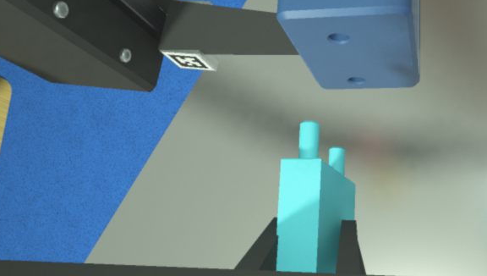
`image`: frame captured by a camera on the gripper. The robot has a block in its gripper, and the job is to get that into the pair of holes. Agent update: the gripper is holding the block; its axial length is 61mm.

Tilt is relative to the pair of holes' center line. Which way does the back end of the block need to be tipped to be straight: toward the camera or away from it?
The back end needs to be tipped toward the camera.
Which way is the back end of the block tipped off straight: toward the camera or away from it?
The back end is tipped away from the camera.
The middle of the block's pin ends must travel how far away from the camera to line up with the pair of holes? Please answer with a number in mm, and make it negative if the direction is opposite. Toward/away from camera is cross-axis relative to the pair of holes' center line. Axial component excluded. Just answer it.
+4
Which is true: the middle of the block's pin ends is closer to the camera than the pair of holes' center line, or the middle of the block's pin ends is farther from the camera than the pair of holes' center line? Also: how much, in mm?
4 mm closer
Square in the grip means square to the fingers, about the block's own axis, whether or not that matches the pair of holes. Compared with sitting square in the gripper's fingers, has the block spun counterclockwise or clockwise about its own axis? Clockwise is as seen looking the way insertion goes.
counterclockwise
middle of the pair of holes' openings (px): (348, 61)
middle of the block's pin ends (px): (325, 136)
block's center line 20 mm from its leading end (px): (322, 207)
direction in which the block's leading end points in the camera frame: [0.03, -0.98, 0.21]
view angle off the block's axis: 77 degrees
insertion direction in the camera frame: [0.04, -0.97, 0.25]
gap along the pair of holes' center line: 25 mm
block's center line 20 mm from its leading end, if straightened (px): (321, 206)
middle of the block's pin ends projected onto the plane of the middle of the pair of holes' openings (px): (329, 55)
